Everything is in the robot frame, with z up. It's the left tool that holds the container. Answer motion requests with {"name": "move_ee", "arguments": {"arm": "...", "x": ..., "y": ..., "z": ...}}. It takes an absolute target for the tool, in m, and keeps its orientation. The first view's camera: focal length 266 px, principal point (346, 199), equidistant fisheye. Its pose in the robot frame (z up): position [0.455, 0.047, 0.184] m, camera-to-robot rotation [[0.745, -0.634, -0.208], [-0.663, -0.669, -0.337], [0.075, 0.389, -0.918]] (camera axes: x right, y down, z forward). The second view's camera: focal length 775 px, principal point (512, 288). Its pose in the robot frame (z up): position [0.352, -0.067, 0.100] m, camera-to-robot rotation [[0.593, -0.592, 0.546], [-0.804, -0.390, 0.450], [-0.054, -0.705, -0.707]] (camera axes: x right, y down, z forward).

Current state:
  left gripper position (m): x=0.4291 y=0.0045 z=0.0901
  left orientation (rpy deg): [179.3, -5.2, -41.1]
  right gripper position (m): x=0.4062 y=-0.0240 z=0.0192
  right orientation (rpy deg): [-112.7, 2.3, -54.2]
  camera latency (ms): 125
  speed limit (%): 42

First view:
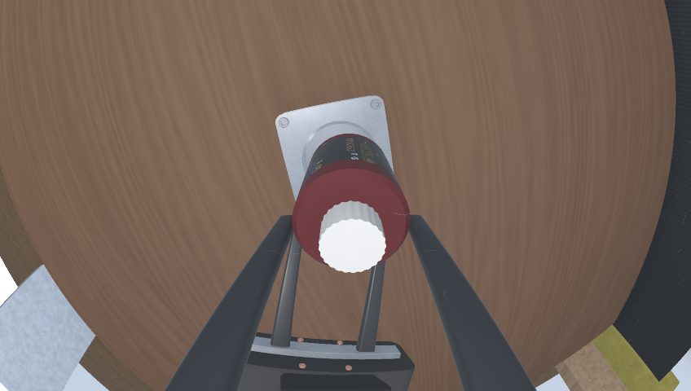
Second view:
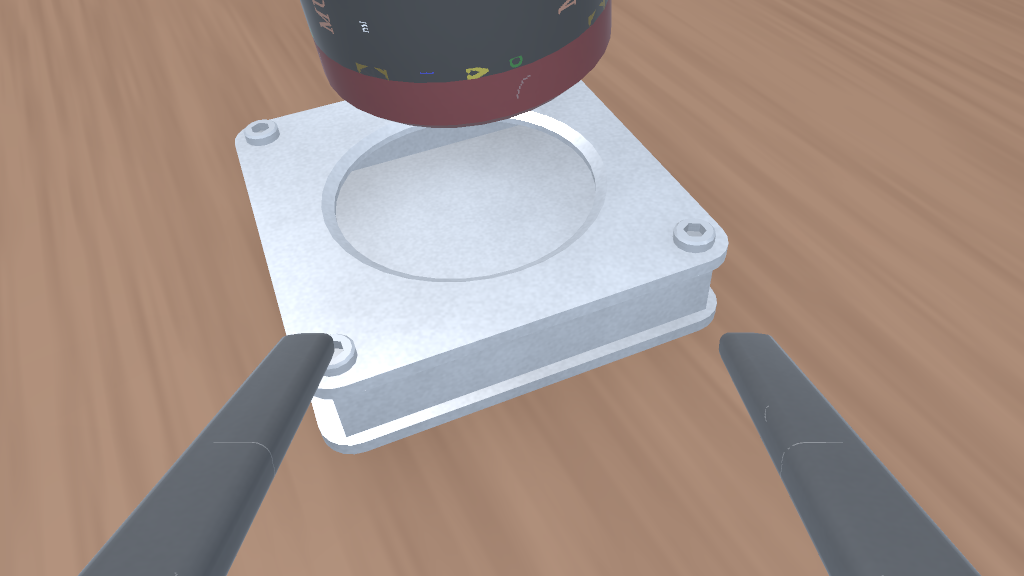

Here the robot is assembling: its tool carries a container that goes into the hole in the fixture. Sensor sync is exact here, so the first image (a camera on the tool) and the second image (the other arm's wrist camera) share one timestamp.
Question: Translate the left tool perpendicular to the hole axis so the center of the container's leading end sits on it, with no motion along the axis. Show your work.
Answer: Now at x=0.4291 y=0.0045 z=0.0901
Move by x=-0.0021 y=0.0023 z=0.0000
x: 0.4291 - 0.0021 = 0.4270
y: 0.0045 + 0.0023 = 0.0068
z: 0.0901 + 0.0000 = 0.0901
Answer: {"name": "move_ee", "arguments": {"arm": "left", "x": 0.4270, "y": 0.0068, "z": 0.0901}}
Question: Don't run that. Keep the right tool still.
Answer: {"name": "move_ee", "arguments": {"arm": "right", "x": 0.4062, "y": -0.0240, "z": 0.0192}}
